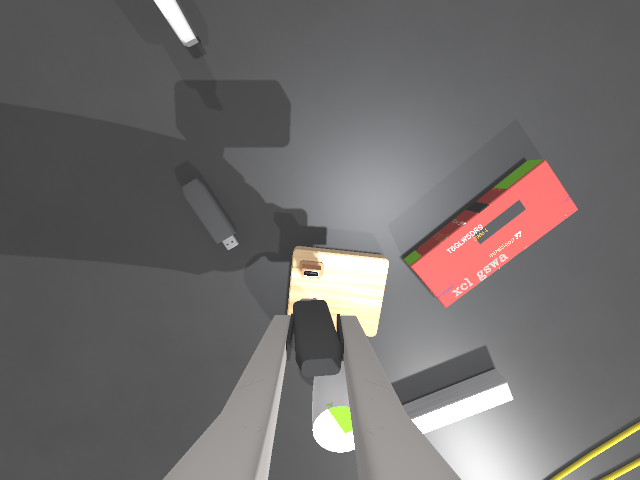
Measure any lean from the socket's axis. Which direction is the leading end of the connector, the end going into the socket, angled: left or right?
left
